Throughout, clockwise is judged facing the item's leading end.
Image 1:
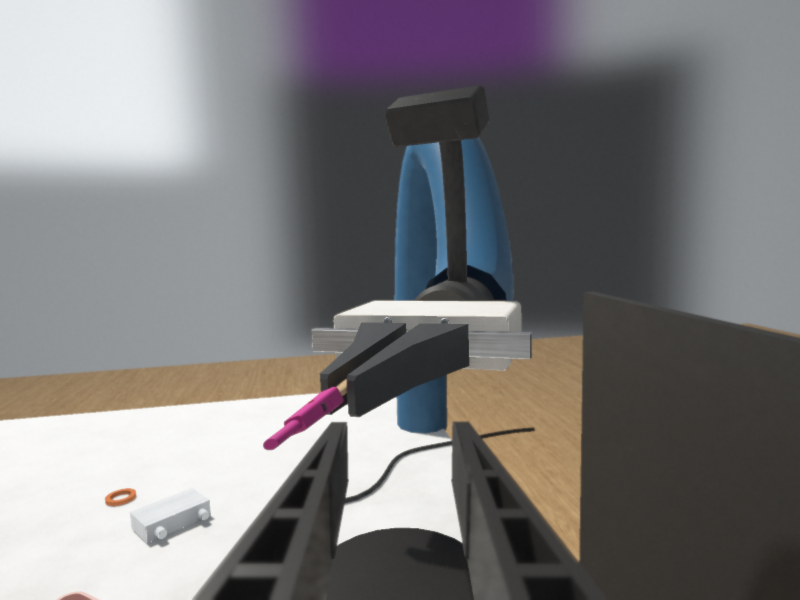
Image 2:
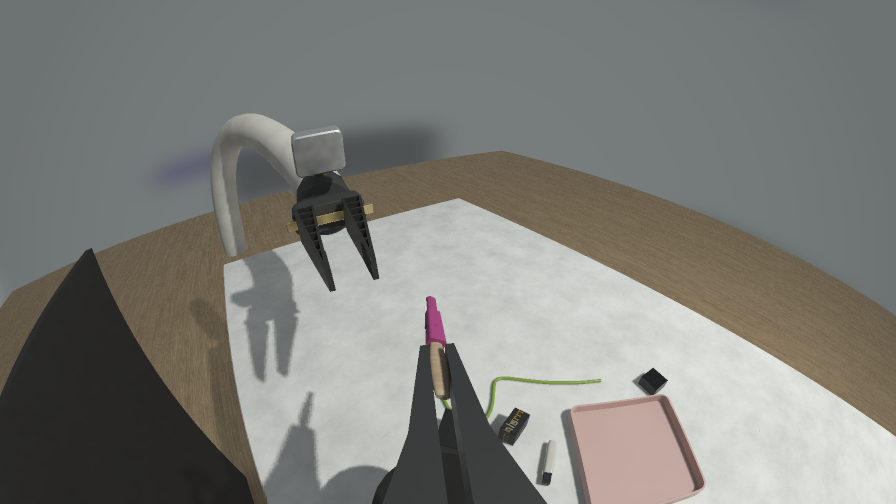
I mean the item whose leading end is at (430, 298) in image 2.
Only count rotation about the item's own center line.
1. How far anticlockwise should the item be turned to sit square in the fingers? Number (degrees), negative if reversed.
-24
